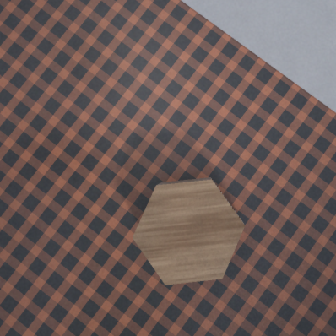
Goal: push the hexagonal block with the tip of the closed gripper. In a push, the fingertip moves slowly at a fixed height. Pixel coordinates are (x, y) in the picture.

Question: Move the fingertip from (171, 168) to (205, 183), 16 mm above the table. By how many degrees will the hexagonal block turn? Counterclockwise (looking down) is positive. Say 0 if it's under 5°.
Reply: -16
